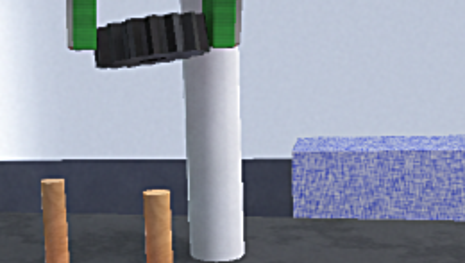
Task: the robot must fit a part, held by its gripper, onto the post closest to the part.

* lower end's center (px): (152, 59)
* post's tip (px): (156, 192)
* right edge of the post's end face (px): (169, 191)
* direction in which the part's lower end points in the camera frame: [0.13, 0.99, 0.00]
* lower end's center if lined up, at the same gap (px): (150, 59)
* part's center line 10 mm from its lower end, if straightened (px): (151, 35)
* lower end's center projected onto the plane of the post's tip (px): (159, 192)
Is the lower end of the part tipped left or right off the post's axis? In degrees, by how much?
5° right
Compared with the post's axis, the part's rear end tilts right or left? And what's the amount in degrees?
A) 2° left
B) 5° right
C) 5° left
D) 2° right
C
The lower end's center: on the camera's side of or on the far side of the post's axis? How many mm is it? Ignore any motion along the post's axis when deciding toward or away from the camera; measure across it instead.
Hard to tell from this view: somewhere between 4.0 mm to the camera's side and 12.0 mm to the far side. I'd look again from closer, or from another side.
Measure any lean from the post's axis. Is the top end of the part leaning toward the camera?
No
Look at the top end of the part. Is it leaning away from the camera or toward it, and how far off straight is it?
Away from the camera, 8 degrees
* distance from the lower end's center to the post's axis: 1.4 mm
